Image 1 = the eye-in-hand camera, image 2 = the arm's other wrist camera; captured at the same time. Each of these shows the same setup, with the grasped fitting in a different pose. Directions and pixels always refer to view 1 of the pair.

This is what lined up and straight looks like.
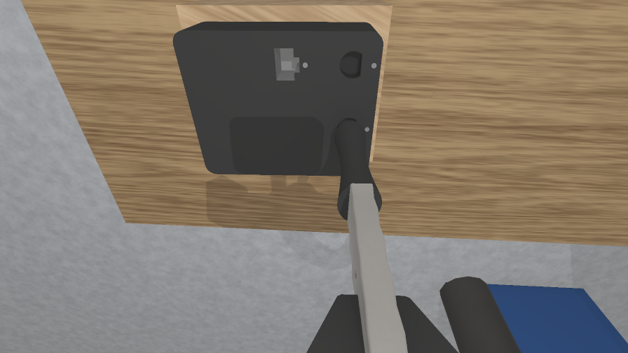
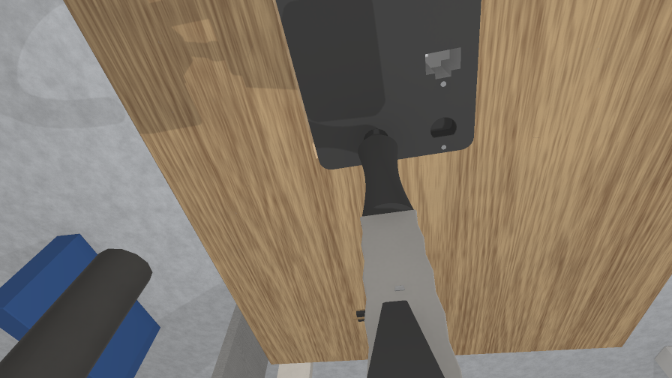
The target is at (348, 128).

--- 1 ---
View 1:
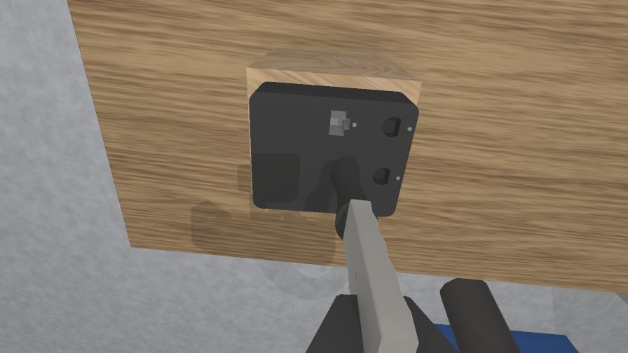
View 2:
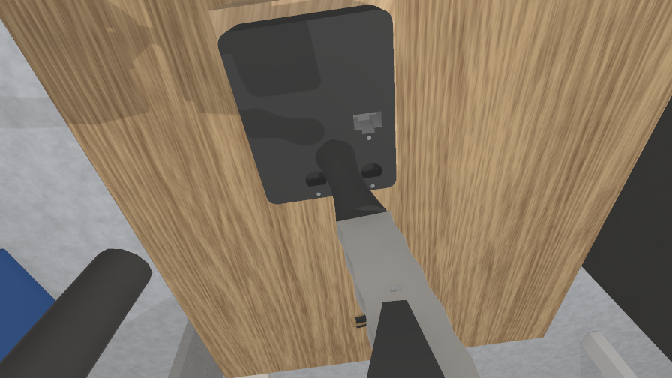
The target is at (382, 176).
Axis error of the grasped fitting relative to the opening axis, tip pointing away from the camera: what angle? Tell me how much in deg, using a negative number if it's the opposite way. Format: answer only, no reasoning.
7

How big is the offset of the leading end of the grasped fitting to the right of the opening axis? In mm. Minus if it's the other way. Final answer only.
-17.4

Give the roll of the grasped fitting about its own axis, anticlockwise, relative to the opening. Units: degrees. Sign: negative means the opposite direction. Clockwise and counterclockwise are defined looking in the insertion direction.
-3
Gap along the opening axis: 13.5 mm
